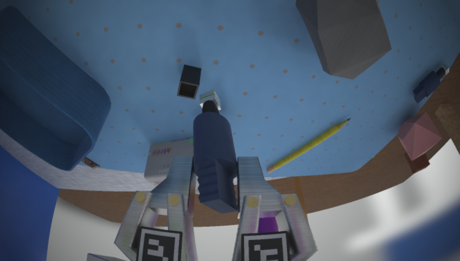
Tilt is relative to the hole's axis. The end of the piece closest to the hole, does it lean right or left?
It leans left.
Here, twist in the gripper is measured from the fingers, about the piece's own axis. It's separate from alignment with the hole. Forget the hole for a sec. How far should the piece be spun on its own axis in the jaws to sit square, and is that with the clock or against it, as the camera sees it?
19 degrees with the clock
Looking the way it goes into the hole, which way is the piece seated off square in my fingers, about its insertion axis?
Counterclockwise
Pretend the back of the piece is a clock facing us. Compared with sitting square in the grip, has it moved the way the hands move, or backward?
It has moved backward, 19°.
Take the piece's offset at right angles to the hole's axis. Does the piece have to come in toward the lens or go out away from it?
out
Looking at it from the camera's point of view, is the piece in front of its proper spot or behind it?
front
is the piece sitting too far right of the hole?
yes
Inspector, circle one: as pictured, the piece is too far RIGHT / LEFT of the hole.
Right
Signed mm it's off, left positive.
-15.1 mm
